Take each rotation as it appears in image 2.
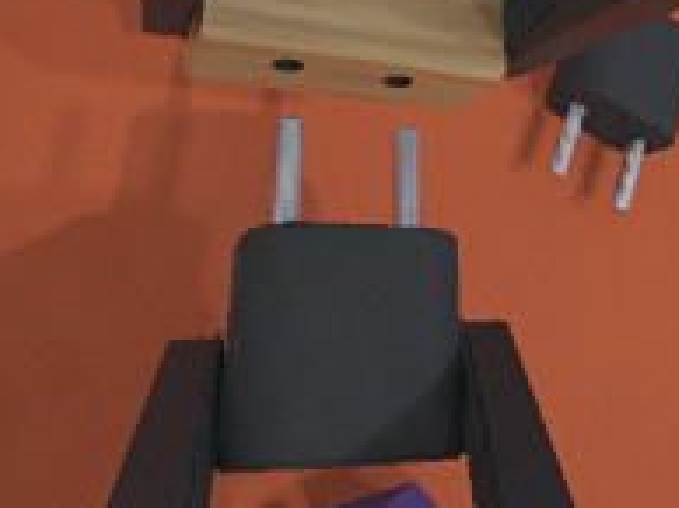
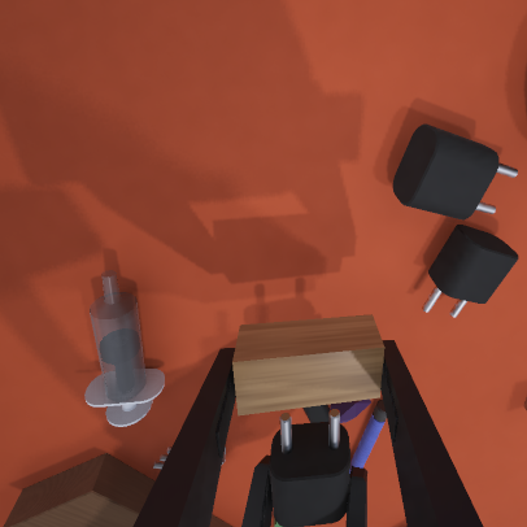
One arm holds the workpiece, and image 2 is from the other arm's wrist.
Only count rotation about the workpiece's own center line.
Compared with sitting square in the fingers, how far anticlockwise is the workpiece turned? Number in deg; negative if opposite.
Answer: 13.5
